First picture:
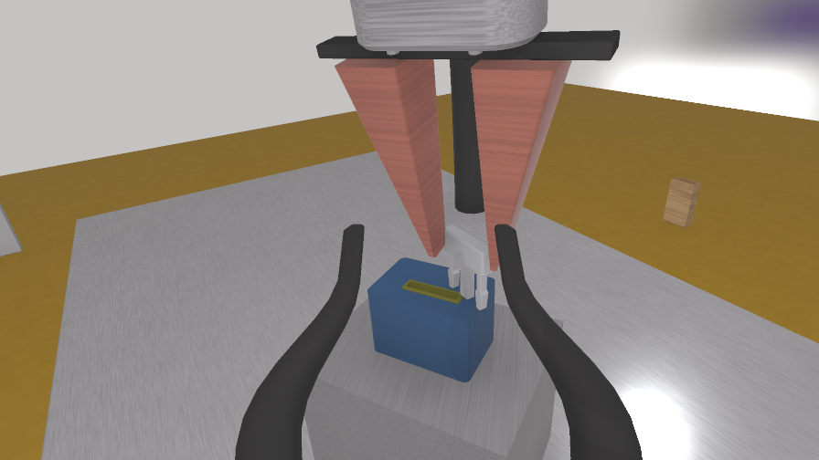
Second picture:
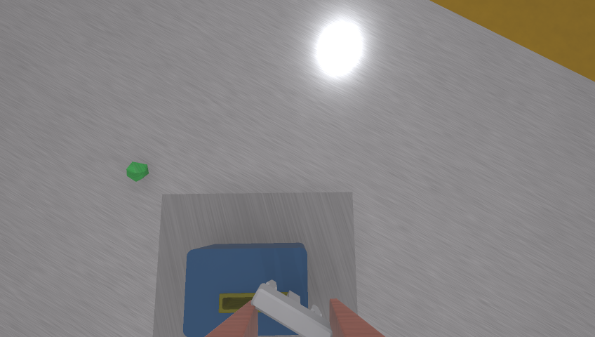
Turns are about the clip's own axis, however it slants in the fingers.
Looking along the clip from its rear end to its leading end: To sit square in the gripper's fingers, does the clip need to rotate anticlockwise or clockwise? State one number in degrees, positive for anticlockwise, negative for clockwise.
30
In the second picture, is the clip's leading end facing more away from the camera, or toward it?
Away
